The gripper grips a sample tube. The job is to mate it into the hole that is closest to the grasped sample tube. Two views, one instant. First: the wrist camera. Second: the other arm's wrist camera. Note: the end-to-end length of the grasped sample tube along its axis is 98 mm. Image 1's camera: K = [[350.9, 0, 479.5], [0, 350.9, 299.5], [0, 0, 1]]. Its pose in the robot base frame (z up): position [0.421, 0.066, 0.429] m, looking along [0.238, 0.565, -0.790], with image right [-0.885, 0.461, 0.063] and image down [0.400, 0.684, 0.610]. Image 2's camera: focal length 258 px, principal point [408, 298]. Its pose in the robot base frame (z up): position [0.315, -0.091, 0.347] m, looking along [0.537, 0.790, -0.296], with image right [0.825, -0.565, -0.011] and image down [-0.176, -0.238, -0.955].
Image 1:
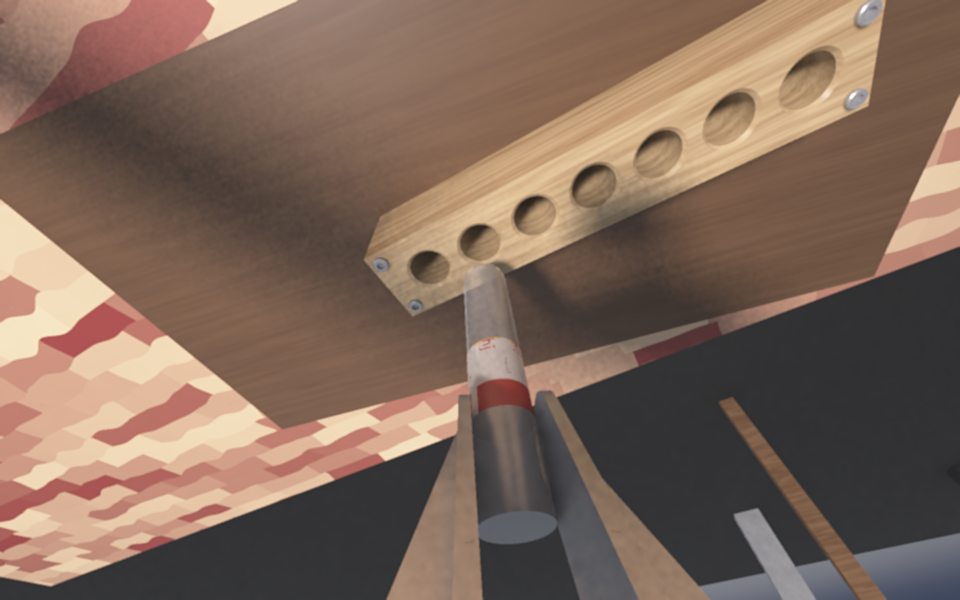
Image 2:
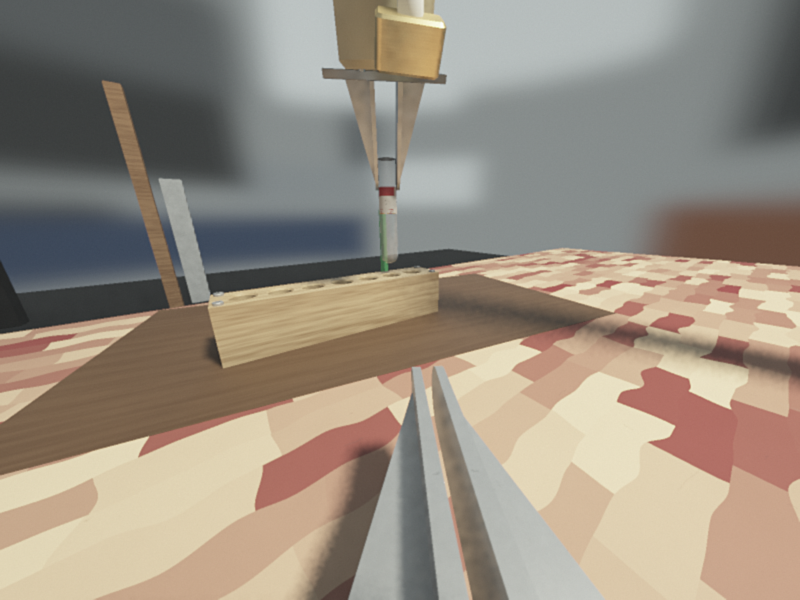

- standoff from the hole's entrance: 11.2 mm
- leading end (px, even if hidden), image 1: [483, 273]
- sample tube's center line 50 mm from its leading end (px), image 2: [388, 212]
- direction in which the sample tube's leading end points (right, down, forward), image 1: [-0.06, -0.61, 0.79]
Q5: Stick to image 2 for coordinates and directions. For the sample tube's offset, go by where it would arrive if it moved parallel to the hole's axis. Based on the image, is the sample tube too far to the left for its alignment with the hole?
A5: Yes
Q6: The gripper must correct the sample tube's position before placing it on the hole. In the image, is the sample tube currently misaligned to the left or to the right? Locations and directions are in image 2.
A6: To the left
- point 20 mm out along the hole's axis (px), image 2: [390, 255]
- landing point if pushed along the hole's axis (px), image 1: [481, 259]
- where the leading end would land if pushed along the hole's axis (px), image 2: [390, 273]
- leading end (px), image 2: [389, 262]
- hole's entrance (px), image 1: [480, 244]
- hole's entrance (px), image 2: [391, 274]
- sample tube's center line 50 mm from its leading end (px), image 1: [494, 359]
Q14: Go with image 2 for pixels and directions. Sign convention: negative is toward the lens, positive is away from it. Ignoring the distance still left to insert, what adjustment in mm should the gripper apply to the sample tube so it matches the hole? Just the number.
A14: -7.6
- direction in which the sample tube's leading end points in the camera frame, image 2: [0.01, 0.96, 0.30]
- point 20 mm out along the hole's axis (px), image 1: [483, 269]
